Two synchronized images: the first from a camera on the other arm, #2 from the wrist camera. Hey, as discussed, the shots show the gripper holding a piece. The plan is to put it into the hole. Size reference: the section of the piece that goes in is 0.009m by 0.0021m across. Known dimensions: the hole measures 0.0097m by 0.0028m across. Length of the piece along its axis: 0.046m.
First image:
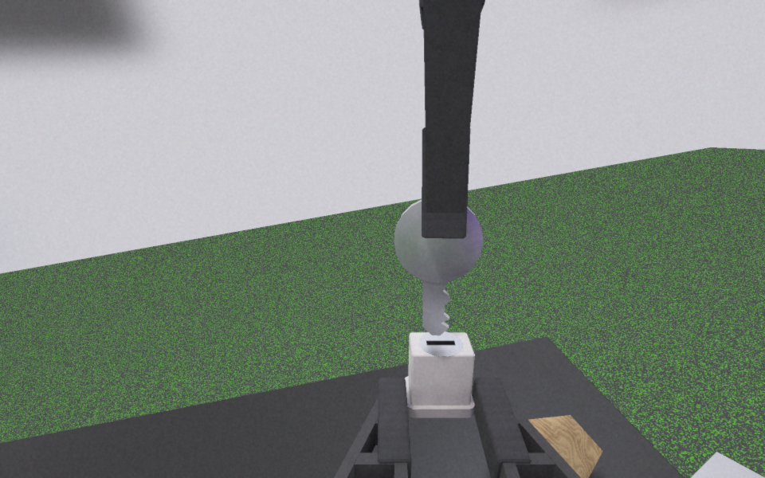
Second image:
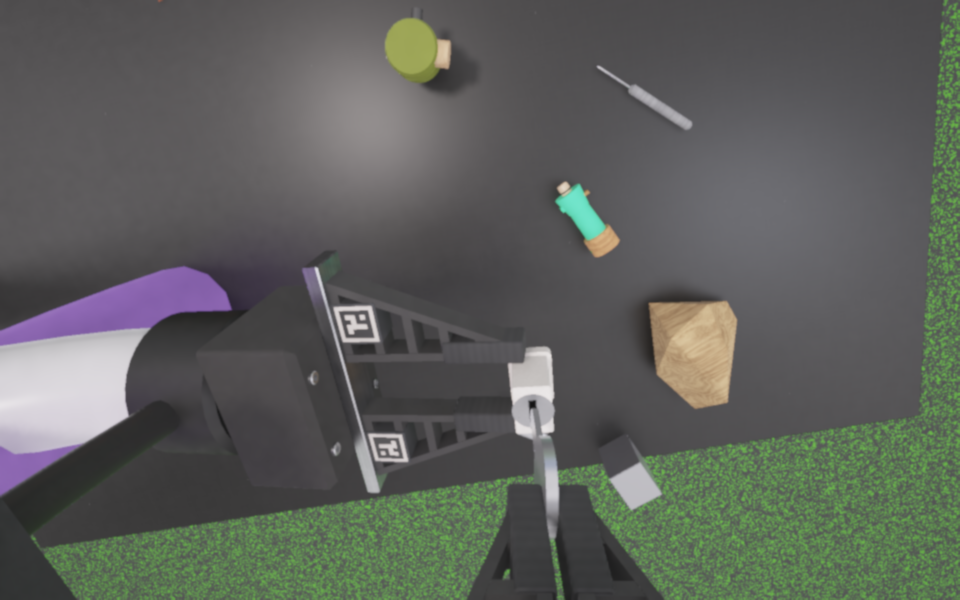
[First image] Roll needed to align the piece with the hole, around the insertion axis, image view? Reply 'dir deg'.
ccw 7

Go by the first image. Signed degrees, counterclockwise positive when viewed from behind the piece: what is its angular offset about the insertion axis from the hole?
-7

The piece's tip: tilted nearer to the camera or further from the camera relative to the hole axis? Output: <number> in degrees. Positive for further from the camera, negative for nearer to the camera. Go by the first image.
-3

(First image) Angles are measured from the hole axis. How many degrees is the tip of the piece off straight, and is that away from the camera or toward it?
3°, toward the camera
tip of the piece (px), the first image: (435, 333)
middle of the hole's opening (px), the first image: (440, 343)
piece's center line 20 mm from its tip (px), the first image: (436, 278)
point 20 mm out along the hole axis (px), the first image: (443, 290)
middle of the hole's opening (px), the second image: (533, 411)
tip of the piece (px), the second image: (533, 413)
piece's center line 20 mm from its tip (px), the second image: (539, 454)
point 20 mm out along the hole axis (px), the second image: (535, 451)
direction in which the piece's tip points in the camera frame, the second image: [0.00, -0.41, 0.91]
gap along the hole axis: 3.6 mm
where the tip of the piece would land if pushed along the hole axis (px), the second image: (533, 407)
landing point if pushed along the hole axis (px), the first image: (435, 342)
